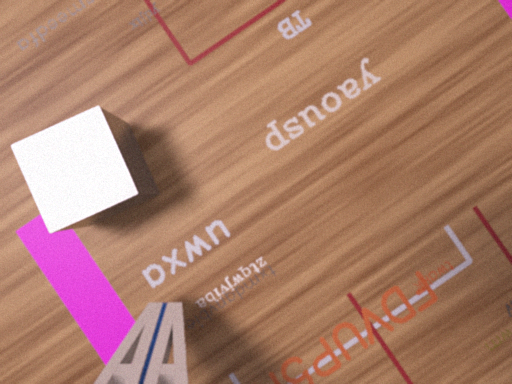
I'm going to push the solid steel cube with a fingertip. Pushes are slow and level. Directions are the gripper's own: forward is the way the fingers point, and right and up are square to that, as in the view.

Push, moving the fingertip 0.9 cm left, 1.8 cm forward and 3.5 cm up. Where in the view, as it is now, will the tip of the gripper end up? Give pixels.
(136, 179)

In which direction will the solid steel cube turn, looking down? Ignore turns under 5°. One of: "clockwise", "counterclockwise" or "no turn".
counterclockwise

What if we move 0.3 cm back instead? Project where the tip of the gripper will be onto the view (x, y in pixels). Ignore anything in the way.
(163, 314)

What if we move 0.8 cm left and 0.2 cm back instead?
(136, 313)

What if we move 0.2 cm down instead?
(166, 314)

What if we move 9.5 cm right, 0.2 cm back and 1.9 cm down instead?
(466, 358)
